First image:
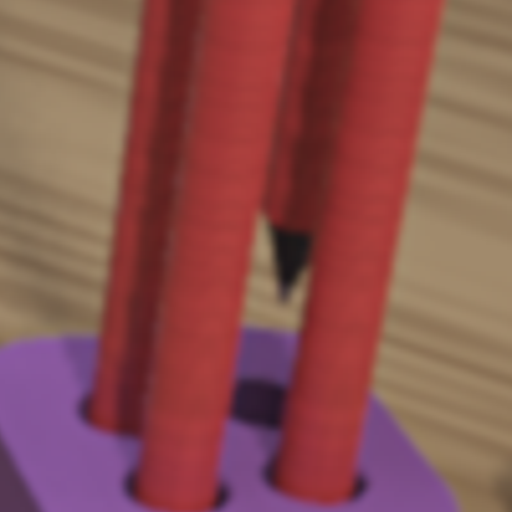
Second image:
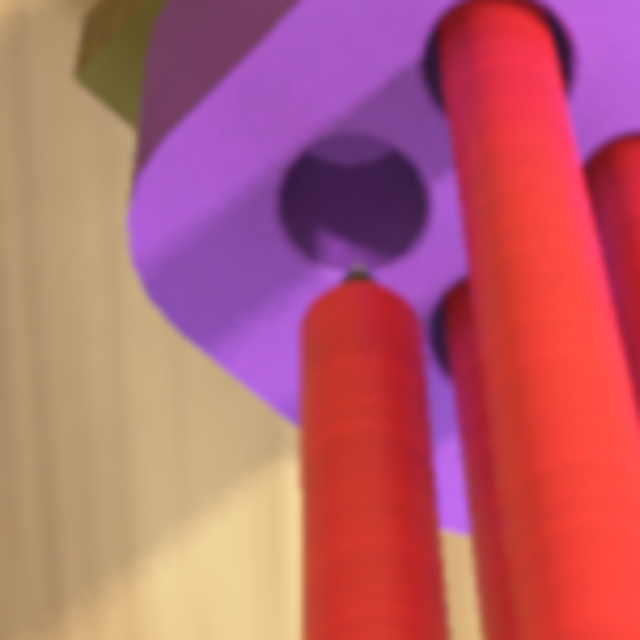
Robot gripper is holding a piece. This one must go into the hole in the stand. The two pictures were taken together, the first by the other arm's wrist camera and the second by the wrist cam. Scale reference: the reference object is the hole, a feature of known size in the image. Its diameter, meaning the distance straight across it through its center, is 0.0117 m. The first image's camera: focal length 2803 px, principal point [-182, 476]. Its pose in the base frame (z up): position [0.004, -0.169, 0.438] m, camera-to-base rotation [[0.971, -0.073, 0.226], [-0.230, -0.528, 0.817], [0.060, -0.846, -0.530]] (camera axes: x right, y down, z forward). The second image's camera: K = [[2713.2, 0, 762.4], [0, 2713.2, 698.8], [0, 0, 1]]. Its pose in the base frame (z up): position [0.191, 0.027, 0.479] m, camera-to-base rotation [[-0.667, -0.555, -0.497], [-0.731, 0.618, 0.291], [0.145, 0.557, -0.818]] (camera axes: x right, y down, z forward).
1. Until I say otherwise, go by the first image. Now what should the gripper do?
It's lined up and straight, so guide it straight in.
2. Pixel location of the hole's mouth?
[260, 400]
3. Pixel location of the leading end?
[283, 303]
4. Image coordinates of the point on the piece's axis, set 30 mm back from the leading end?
[324, 58]
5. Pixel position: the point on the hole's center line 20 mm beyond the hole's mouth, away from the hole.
[286, 247]
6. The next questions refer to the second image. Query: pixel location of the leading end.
[357, 269]
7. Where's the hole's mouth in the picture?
[353, 207]
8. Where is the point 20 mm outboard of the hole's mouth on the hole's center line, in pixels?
[359, 319]
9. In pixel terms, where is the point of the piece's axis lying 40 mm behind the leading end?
[371, 541]
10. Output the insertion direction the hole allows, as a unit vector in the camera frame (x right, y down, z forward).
[-0.15, -0.56, 0.82]
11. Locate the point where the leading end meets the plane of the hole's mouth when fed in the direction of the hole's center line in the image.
[353, 198]
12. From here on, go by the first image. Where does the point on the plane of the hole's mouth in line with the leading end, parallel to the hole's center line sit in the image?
[266, 402]
